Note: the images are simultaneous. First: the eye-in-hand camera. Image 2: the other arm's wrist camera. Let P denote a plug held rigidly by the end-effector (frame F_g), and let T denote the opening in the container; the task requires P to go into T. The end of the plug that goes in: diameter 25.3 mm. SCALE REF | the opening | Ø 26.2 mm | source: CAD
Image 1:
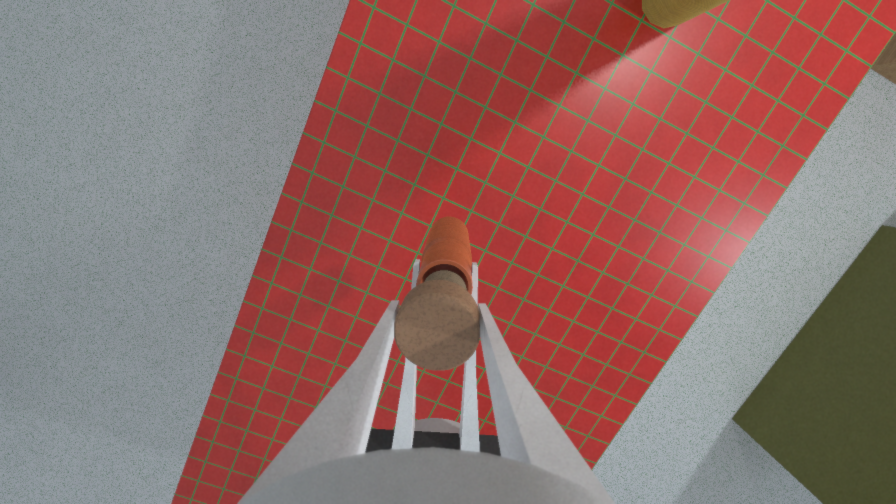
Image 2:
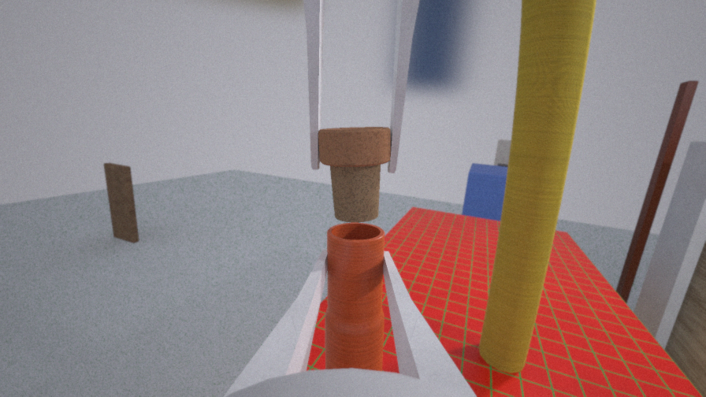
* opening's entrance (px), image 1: (444, 287)
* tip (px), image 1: (444, 291)
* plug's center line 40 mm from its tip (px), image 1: (437, 328)
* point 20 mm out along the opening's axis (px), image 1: (443, 301)
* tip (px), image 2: (356, 215)
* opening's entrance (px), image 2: (355, 231)
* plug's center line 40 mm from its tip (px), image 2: (354, 138)
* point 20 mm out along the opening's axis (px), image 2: (356, 194)
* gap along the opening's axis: 8.7 mm
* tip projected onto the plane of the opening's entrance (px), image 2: (356, 230)
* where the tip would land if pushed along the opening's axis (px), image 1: (444, 285)
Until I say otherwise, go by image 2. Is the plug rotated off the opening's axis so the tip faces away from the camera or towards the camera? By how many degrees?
away, 2.2°
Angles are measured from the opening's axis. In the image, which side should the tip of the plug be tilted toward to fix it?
Left
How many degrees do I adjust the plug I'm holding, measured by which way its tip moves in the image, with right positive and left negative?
-2.3°
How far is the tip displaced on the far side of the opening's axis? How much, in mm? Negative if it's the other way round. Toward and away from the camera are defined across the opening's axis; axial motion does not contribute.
0.7
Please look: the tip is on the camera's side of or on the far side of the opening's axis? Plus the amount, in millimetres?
far side, 0.7 mm
